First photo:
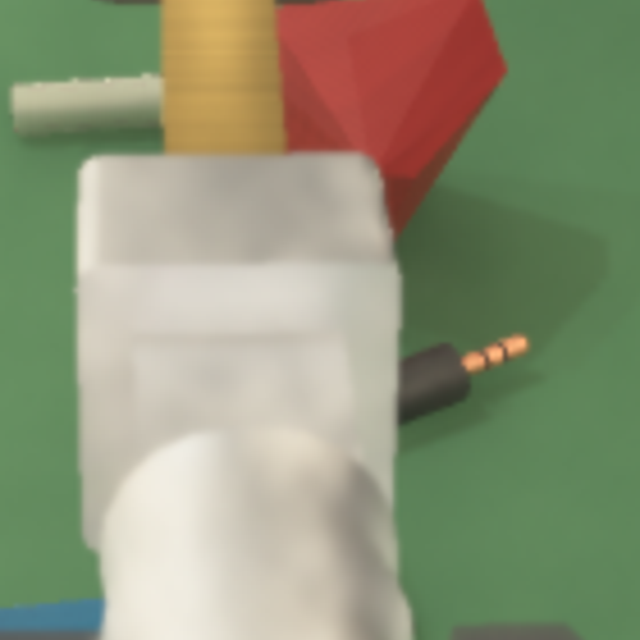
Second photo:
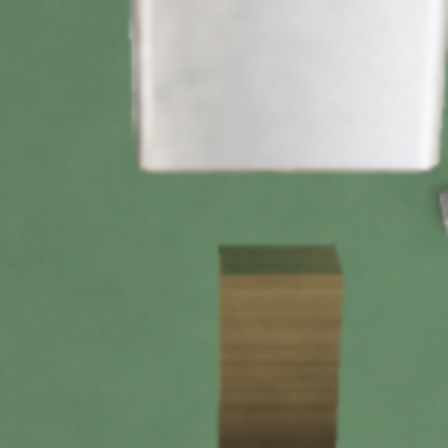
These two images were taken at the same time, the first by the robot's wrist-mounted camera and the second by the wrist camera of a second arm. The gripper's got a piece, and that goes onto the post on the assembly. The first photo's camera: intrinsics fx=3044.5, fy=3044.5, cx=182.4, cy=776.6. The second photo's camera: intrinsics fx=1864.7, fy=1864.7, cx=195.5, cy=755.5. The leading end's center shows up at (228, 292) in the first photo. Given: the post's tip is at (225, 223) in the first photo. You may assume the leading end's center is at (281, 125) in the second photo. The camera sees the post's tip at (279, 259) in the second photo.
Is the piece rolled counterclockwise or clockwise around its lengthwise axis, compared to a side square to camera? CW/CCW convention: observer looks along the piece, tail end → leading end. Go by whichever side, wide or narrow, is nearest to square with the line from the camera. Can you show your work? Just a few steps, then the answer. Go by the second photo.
Across its leading end, its midline runs from (137, 126) to (426, 123)
Square to the camera, that would run from (137, 124) to (426, 125)
So it's rolled about 3° counterclockwise
Answer: Counterclockwise

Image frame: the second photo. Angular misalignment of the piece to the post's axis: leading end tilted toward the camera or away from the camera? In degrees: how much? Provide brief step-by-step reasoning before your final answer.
If it were straight, the piece would be seen about 79° from end-on
It's seen about 72° from end-on
Its tail end leans 79 - 72 = 7° toward the camera, so its leading end points away from the camera
Answer: Away, 7°

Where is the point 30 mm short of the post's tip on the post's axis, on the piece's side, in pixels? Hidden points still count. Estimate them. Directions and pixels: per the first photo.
(239, 544)

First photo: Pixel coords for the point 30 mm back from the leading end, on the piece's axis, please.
(249, 567)

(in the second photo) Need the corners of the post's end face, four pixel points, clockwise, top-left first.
(218, 244), (335, 244), (343, 275), (219, 275)

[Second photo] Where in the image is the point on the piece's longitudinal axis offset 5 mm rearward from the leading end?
(283, 27)

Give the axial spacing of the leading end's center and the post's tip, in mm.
7.1 mm

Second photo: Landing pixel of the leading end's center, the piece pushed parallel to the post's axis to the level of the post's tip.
(278, 259)

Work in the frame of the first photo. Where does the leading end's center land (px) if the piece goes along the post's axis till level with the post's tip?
(225, 224)
